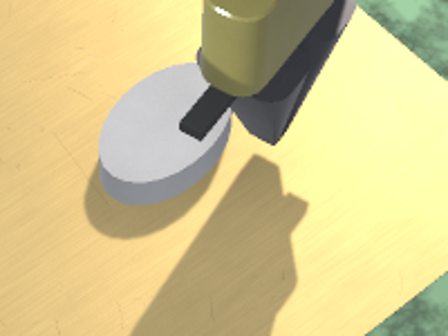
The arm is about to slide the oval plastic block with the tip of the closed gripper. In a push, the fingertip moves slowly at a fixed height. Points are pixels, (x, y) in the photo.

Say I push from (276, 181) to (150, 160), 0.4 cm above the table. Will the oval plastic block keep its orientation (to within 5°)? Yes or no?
No

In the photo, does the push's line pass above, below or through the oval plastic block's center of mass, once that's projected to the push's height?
Below it

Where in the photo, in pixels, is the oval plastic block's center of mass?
(166, 132)

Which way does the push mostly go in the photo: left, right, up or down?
left
